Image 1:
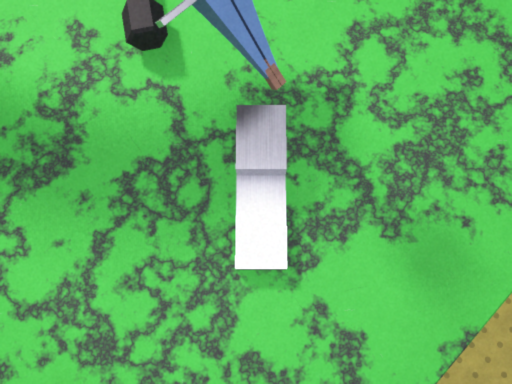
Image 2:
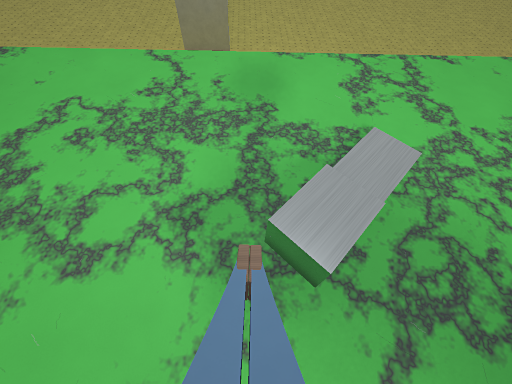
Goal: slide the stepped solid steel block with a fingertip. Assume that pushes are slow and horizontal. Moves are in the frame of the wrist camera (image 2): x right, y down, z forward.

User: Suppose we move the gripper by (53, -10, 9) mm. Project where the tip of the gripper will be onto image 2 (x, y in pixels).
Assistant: (332, 234)

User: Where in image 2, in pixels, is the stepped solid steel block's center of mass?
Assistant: (342, 201)

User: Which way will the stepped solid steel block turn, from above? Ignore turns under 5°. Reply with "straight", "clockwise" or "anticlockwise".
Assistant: anticlockwise

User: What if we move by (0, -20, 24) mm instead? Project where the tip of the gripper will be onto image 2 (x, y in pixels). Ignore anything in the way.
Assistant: (250, 215)

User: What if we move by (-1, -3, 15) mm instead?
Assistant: (248, 243)
